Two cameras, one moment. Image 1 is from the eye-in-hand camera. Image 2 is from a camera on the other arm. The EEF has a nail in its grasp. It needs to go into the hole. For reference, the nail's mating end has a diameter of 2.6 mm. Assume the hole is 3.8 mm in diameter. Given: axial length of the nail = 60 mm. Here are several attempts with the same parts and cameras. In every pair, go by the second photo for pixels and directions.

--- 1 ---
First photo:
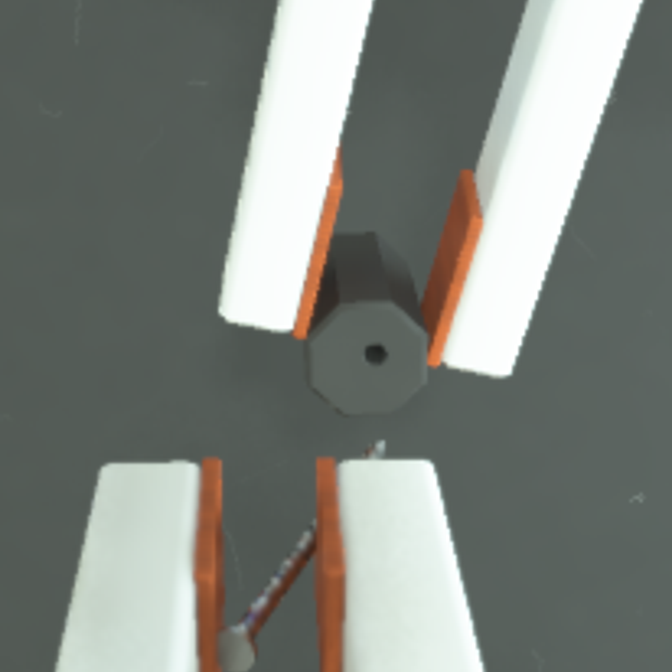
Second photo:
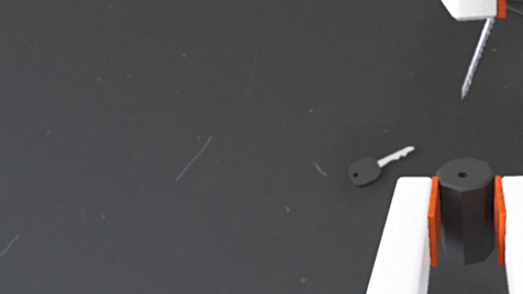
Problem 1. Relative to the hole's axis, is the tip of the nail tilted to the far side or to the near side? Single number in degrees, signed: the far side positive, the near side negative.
-3
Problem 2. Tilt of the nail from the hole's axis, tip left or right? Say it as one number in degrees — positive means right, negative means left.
-21
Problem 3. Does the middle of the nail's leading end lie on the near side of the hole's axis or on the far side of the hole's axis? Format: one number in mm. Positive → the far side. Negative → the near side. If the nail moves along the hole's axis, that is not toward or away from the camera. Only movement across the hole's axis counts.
1.6

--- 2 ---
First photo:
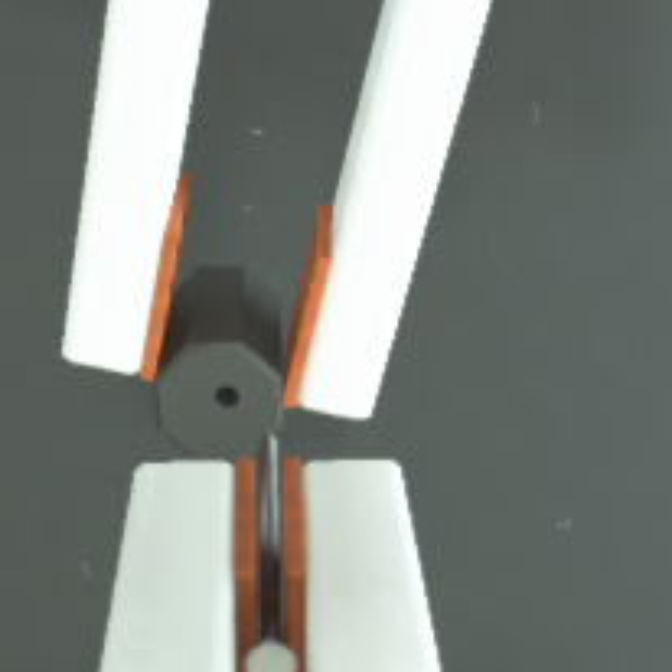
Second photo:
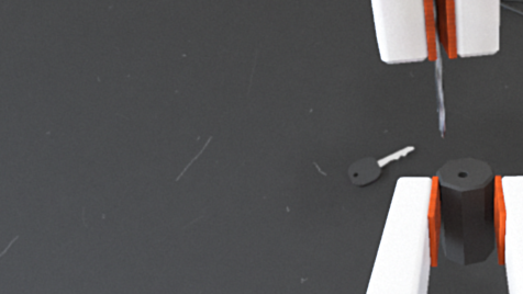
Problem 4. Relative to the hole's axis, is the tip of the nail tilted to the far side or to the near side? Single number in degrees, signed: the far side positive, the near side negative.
0
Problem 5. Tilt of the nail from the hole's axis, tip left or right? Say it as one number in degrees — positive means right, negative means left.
0
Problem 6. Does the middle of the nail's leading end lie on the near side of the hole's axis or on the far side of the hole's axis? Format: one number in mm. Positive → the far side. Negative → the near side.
-3.7

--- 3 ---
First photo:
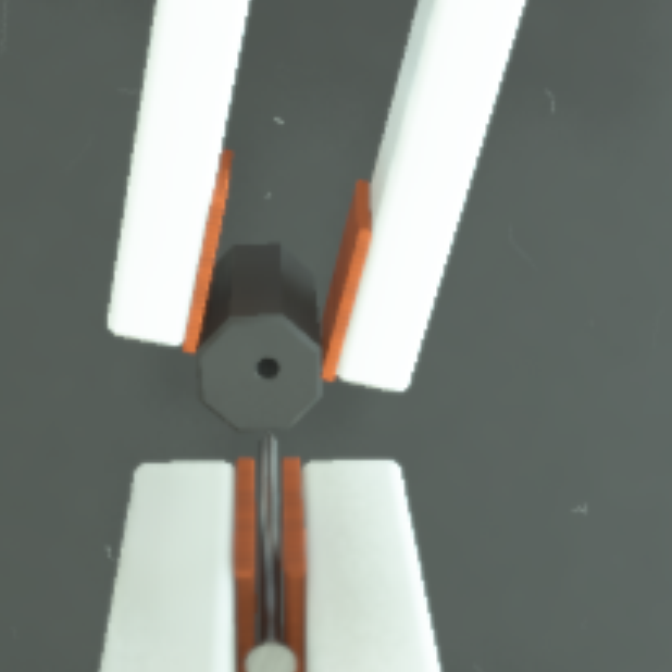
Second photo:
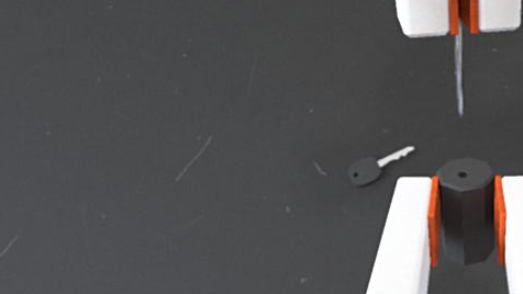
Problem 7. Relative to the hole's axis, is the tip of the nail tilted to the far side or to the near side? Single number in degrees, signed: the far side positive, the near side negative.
0
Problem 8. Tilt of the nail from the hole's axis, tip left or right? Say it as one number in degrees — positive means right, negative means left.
0
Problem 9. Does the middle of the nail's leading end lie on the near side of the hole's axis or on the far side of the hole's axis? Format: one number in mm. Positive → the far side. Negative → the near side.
0.0

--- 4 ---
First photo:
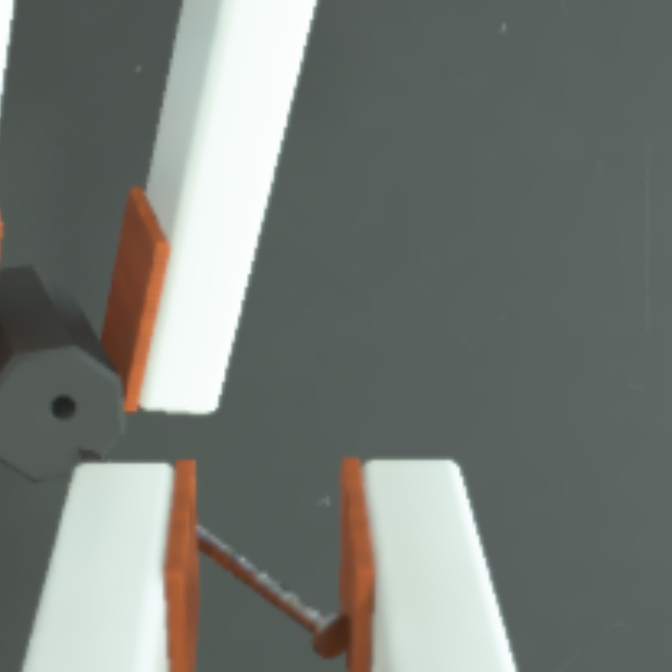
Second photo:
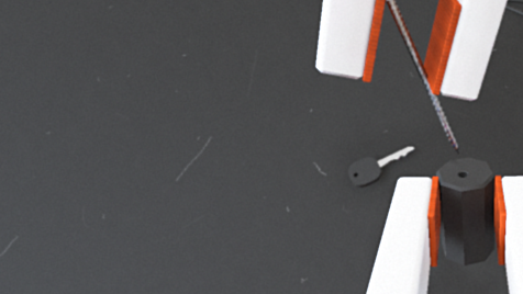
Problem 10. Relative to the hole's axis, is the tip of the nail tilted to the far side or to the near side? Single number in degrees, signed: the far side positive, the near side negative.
3
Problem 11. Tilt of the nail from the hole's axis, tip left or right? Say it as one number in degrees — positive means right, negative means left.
18
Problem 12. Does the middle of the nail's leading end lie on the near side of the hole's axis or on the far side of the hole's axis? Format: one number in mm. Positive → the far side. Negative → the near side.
3.5

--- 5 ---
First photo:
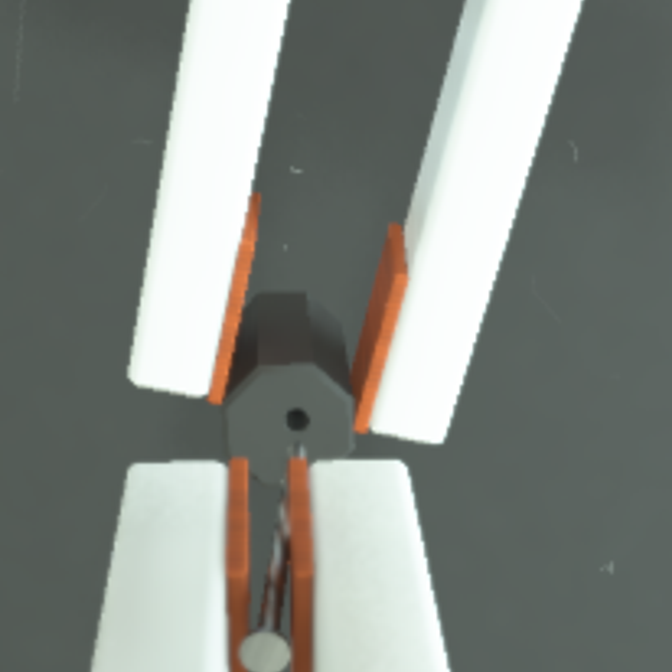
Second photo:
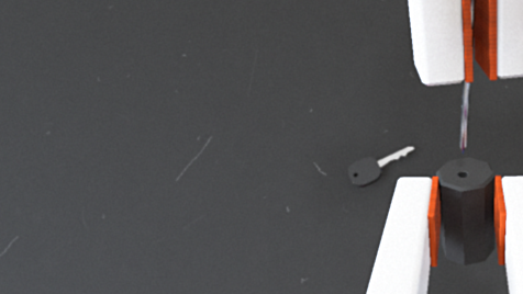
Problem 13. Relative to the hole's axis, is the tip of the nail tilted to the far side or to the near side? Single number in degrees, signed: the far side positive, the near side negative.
-1
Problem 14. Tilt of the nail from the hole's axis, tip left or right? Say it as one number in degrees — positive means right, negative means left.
-5
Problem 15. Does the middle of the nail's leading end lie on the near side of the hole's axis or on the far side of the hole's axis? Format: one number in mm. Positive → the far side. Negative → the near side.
-0.5
